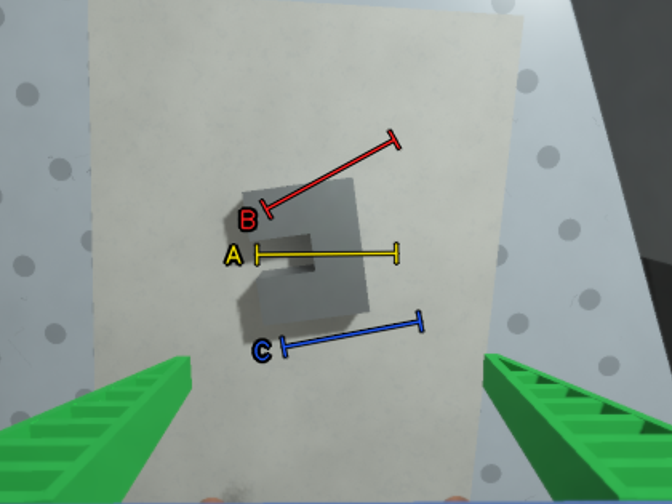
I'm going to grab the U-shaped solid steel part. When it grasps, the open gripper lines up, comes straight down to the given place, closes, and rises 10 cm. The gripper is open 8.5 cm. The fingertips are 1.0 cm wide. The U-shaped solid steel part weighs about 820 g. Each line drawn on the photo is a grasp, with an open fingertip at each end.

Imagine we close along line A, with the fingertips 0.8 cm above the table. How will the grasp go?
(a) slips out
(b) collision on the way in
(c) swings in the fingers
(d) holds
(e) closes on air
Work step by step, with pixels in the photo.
Open fingertips: [256, 254] and [396, 253]
Way in: clear.
The fingers overlap it by 1.7 cm from their tips.
Width at the pads: 2.8 cm
Once gripped, the pads press on it head-on.
Weight: about 820 g
Center of mass: [312, 249], 1.6 cm horizontally from the middle of where it's gripped
The pads can hold that.
Answer: d
